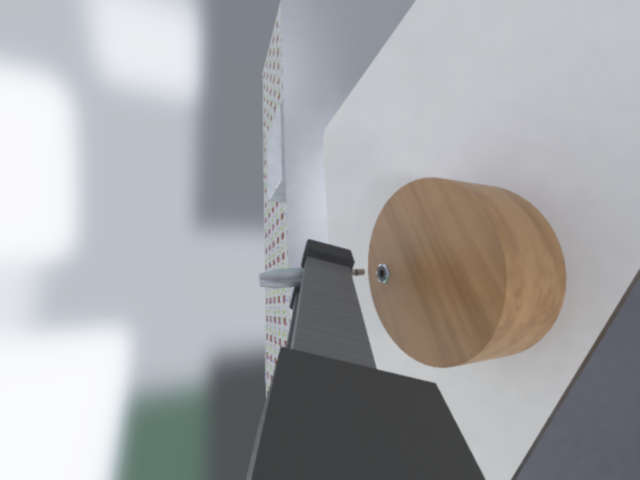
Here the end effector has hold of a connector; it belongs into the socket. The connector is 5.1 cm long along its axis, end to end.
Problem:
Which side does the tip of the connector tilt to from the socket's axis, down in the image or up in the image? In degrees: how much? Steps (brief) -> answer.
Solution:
Tip at [363, 271]
50 mm back along its center line: [260, 280]
If it were straight, that would be at [261, 273]
The difference has a component of 6.6 px down in the image
At about 2.36 px/mm, that's 6.6 / 2.36 = 2.8 mm
Its tail end leans asin(2.8 / 50) = 3° that way, so its tip points up in the image
Answer: Up, 3°
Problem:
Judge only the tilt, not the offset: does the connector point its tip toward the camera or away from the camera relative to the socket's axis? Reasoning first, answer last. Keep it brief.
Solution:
If it were straight, the connector would be seen about 59° from end-on
It's seen about 62° from end-on
Its tail end leans 62 - 59 = 3° away from the camera, so its tip points toward the camera
Answer: Toward
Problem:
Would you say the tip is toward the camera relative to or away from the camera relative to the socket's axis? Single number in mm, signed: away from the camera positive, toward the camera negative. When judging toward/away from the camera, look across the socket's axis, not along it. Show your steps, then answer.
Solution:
Tip at [363, 271], socket at [381, 273]
Gap along the axis ≈ 6.8 mm
Pushed straight in, it lands at [375, 271]
Its miss has a component of 6.3 px away from the camera
Scale that way ≈ 1.16 px/mm
Offset = 6.3 / 1.16 = 5.4 mm
Answer: 5.4
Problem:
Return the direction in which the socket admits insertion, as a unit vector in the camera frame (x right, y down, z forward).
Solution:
[0.92, 0.04, 0.38]
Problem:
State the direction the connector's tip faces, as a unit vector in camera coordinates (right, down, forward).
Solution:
[0.94, -0.03, 0.33]
